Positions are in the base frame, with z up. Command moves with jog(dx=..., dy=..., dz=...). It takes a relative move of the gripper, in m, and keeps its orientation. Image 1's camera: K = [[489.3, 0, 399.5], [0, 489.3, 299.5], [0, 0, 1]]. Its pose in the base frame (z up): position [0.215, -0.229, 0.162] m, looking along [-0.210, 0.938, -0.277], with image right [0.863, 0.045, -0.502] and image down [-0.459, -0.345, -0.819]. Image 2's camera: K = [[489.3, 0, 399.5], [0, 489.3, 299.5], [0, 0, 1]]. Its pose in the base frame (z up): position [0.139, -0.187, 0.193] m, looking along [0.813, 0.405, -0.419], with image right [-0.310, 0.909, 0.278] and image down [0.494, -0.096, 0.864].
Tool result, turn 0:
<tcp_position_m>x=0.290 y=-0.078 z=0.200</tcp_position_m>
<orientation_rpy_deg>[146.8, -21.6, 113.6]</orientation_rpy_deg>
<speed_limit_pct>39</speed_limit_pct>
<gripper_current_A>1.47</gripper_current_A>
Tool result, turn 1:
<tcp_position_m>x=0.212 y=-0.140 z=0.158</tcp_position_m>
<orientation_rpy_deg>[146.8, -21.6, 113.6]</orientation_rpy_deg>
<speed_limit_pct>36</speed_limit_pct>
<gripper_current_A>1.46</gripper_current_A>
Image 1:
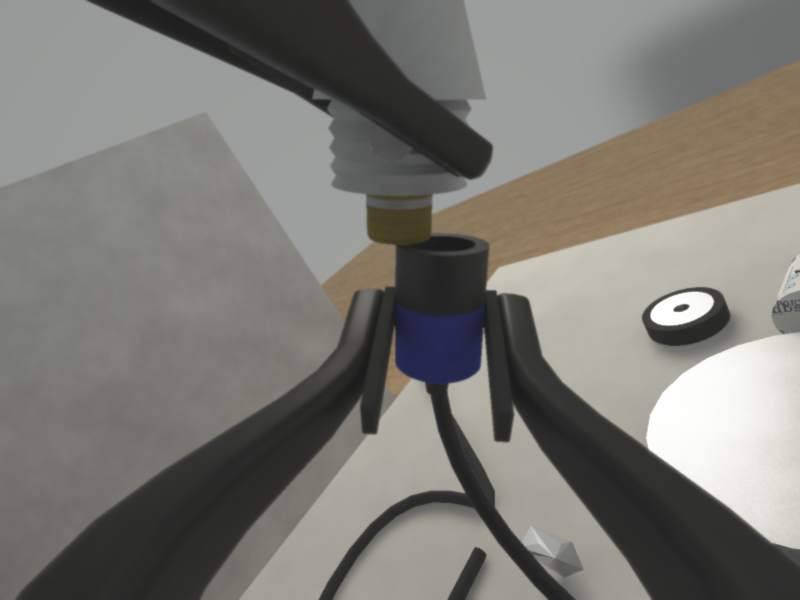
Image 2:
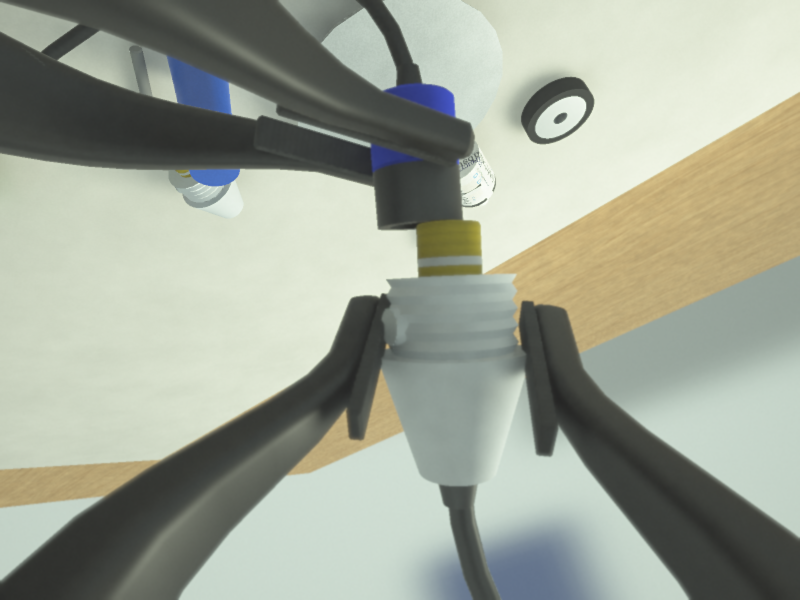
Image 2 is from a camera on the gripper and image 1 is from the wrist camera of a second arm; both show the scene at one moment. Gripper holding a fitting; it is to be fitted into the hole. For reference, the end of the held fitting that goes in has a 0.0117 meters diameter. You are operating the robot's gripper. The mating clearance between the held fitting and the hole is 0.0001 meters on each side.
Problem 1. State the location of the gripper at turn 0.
x=0.290 y=-0.078 z=0.200
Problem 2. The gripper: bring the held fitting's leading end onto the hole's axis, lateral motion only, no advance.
jog(dx=0.007, dy=-0.002, dz=-0.004)
